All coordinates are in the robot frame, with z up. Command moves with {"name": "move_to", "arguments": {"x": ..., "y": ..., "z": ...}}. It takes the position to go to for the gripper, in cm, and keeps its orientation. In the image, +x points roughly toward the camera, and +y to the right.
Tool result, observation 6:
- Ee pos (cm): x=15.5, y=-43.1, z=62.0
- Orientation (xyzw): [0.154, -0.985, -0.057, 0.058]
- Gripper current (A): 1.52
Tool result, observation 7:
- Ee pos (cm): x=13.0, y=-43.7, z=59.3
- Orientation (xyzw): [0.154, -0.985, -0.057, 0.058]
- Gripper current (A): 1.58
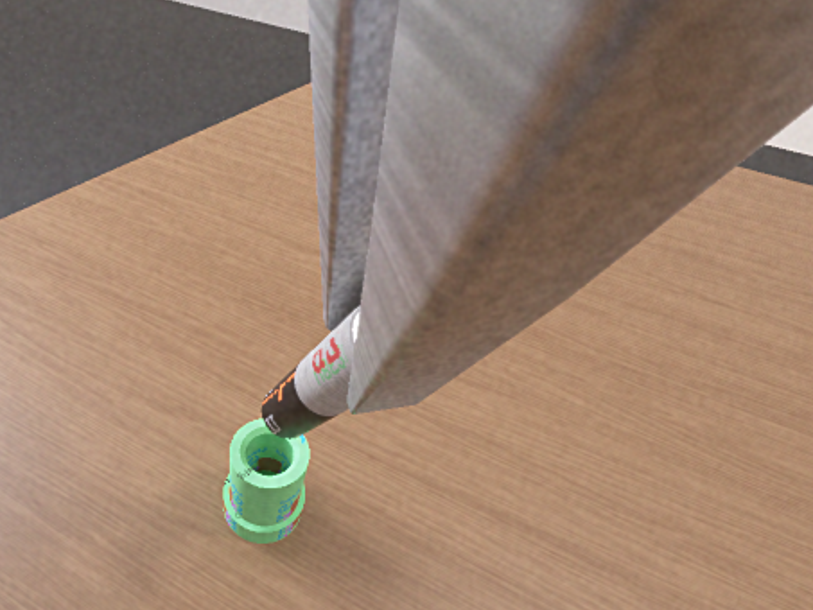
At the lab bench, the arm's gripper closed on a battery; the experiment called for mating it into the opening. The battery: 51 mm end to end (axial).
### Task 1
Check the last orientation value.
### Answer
[0.154, -0.985, -0.057, 0.058]
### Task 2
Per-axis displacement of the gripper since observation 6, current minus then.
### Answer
x=-2.5, y=-0.6, z=-2.7
